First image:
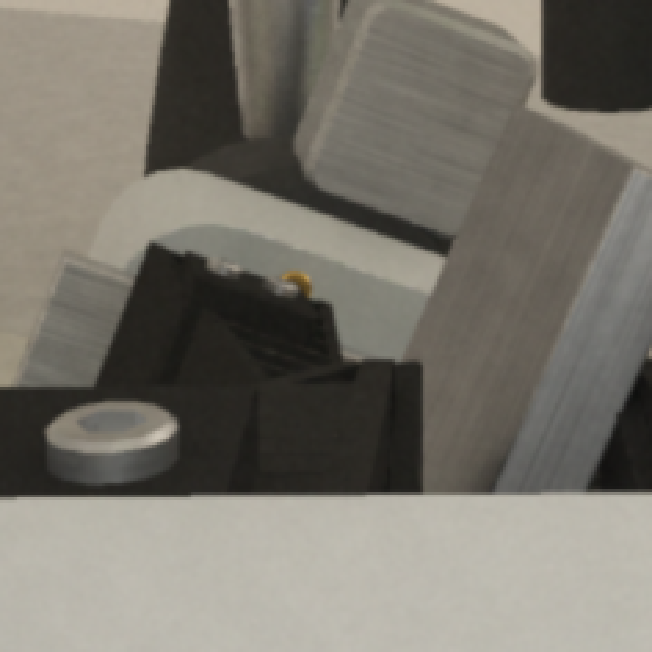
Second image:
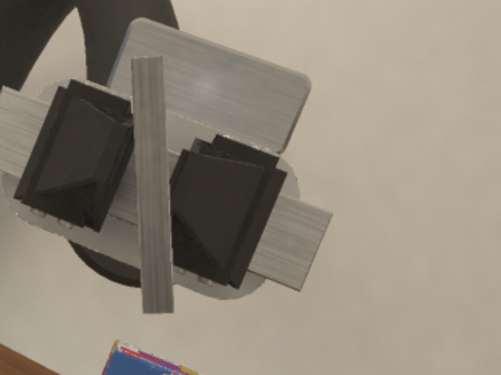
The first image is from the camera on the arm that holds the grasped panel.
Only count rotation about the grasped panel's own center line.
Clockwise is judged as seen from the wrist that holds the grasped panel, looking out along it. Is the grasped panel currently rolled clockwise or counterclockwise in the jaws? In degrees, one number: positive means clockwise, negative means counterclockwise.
+25
